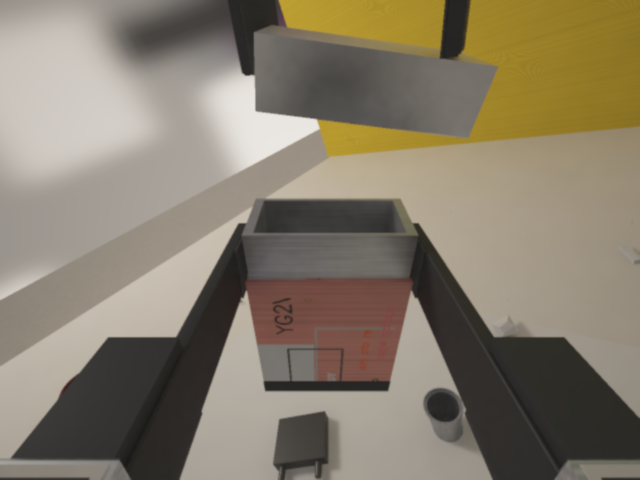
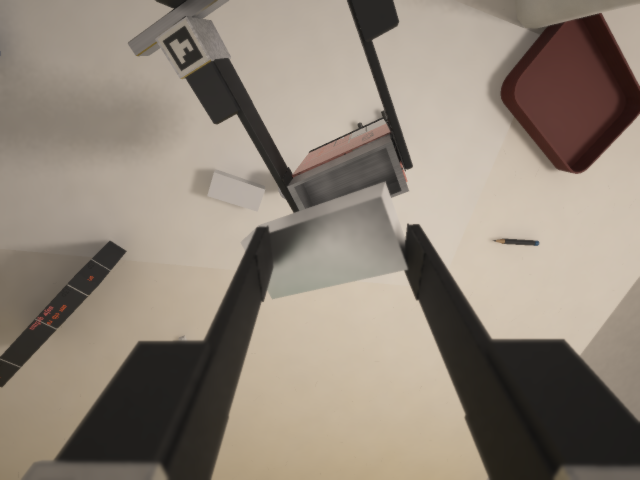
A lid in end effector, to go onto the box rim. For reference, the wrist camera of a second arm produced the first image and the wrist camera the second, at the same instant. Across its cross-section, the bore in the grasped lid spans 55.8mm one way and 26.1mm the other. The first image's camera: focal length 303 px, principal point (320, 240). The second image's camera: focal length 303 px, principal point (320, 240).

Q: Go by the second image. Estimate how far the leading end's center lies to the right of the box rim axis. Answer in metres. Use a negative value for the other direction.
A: -0.004
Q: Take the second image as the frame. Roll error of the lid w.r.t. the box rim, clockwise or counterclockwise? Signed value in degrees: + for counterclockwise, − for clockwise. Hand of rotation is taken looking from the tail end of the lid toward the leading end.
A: -1
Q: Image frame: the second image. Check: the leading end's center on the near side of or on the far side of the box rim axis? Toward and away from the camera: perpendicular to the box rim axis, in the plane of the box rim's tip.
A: Far side
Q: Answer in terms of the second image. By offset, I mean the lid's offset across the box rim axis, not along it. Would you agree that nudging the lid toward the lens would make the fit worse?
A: No
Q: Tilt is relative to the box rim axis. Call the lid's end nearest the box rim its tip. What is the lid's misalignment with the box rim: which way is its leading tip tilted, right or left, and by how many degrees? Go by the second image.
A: Right, 8 degrees
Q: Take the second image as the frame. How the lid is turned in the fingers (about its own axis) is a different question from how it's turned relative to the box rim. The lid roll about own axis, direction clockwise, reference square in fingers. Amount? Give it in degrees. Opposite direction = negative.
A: -23
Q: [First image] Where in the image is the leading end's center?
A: (359, 111)
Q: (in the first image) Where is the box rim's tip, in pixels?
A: (329, 215)
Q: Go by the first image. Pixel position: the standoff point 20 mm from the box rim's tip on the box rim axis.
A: (330, 158)
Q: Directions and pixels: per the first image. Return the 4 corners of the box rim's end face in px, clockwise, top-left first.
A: (255, 198), (400, 198), (418, 235), (241, 235)
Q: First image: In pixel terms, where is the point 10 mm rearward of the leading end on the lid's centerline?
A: (366, 74)
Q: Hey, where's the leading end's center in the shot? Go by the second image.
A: (329, 235)
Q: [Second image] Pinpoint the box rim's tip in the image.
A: (346, 188)
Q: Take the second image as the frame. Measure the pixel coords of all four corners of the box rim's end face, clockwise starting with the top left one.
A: (287, 186), (391, 141), (409, 191), (308, 228)
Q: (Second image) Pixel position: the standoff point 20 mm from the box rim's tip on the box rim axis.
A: (344, 203)
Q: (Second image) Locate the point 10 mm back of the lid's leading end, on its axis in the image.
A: (323, 245)
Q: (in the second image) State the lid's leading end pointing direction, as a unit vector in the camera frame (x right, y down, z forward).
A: [0.26, -0.44, 0.86]
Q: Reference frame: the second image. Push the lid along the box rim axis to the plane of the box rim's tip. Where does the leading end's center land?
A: (335, 206)
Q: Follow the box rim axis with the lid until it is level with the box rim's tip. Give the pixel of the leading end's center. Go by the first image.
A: (352, 206)
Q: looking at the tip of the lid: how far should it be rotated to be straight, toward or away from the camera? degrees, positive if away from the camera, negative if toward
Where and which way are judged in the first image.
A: -3°
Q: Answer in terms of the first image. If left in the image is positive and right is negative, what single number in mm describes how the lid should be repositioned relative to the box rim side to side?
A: +8 mm
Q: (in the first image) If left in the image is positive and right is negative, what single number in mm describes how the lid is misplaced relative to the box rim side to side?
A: -8 mm
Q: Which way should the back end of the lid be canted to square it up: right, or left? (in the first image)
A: It should be canted left.
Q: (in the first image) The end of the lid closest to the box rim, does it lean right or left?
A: It leans left.
